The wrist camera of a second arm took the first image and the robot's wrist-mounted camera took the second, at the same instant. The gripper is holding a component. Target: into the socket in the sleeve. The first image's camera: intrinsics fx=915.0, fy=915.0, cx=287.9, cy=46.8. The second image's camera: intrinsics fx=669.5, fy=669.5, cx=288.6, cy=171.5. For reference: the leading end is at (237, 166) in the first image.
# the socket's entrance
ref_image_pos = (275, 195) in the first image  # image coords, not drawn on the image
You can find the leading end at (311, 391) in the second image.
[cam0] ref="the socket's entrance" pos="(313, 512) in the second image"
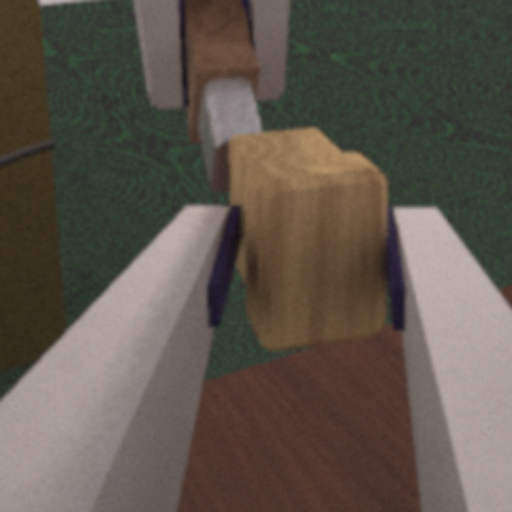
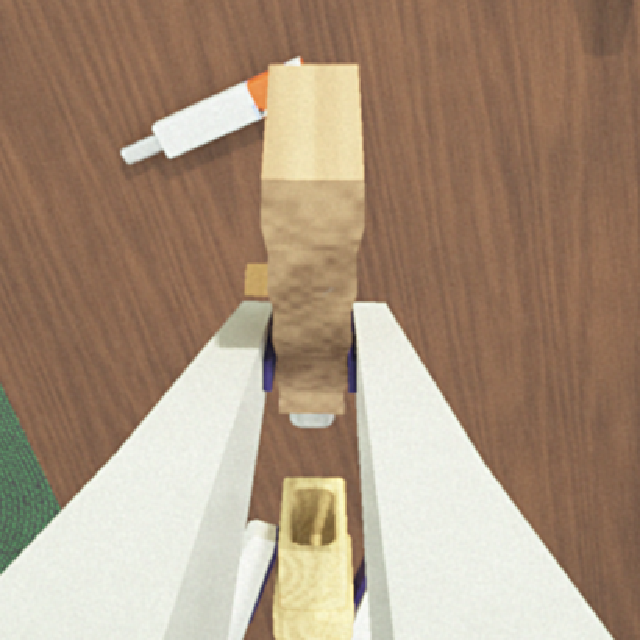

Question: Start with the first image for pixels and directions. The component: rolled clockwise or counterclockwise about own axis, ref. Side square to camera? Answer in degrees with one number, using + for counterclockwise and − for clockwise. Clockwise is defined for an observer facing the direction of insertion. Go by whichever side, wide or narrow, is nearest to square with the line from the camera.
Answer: 13
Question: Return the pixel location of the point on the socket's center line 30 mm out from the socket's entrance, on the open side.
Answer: (232, 135)
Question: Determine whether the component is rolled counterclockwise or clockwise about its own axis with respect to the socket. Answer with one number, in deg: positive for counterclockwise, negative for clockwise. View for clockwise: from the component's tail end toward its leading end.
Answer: 1
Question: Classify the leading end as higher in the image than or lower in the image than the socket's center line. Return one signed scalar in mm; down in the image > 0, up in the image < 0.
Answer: 4.4
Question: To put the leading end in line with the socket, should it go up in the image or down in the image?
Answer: Up
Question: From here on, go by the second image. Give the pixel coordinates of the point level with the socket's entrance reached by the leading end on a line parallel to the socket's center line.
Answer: (313, 495)
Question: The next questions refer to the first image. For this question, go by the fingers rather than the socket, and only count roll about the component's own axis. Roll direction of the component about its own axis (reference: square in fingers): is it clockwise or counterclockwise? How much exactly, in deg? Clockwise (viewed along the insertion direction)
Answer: Counterclockwise, 1°
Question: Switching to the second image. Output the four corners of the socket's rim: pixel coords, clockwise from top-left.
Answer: (292, 484), (334, 485), (335, 543), (289, 541)
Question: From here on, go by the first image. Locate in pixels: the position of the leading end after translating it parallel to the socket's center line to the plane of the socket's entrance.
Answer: (275, 223)
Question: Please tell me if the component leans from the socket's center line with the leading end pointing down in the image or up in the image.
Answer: Down
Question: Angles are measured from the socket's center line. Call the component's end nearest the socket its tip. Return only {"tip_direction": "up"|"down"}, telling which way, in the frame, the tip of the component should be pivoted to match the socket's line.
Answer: {"tip_direction": "up"}
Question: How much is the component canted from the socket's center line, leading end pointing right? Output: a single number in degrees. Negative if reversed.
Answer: -1
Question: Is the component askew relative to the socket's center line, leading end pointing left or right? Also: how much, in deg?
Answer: Left, 1°
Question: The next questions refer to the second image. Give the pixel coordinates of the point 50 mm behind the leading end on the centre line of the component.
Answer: (312, 256)
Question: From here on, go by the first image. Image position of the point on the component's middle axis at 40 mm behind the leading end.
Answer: (203, 12)
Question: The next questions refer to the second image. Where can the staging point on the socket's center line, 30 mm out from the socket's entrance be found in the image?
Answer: (311, 388)
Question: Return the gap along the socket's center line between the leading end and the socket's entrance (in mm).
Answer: 26.1 mm
